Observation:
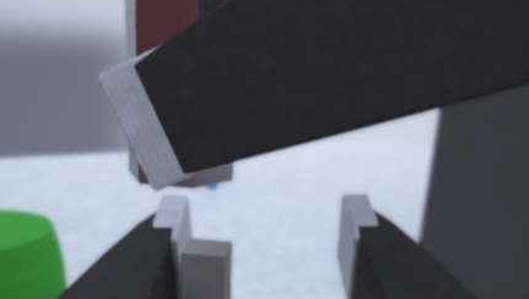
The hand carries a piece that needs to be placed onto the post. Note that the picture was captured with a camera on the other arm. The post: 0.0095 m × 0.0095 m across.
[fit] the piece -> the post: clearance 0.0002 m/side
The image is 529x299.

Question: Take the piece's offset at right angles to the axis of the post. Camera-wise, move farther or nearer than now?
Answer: Farther

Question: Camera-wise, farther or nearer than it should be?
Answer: Nearer

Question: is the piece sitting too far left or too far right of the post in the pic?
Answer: too far left
